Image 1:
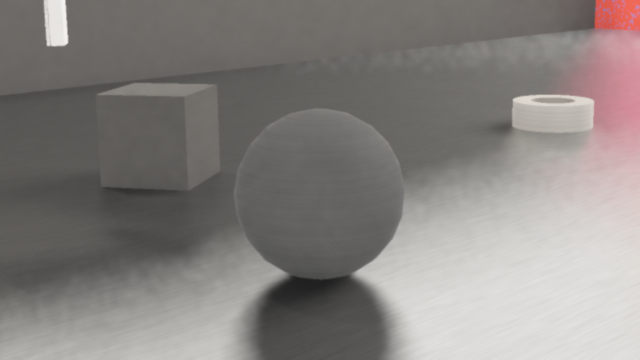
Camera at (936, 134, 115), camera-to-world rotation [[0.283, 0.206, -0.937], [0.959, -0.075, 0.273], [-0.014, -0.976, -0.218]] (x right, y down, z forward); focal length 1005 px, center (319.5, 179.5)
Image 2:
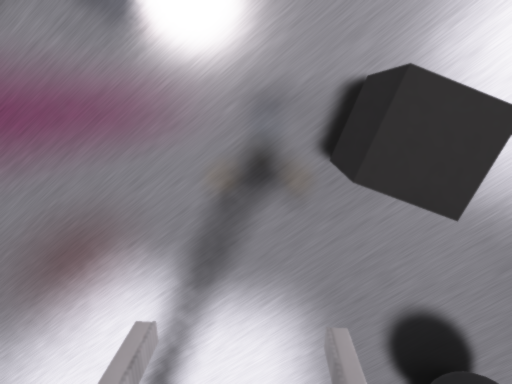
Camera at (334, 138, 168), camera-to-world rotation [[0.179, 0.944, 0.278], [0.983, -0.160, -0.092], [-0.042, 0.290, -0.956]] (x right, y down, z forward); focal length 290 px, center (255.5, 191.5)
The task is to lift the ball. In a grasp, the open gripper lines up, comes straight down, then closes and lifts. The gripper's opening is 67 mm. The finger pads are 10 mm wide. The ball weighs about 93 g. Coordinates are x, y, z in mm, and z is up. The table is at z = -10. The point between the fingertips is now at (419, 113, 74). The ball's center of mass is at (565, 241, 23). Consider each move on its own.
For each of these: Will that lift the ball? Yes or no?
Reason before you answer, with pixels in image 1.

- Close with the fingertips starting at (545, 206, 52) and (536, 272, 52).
Open fingertips: (218, 118) and (369, 106)
Their height above the table: 62 mm
Way in: clear.
Between the pads: nothing. They close 2 mm short of it.
Answer: No

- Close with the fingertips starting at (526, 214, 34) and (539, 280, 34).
Open fingertips: (230, 154) and (387, 149)
Their height above the table: 44 mm
Way in: clear.
The fingers overlap it by 8 mm from their tips.
They only catch its edge, so the first finger pushes it aside.
Answer: No
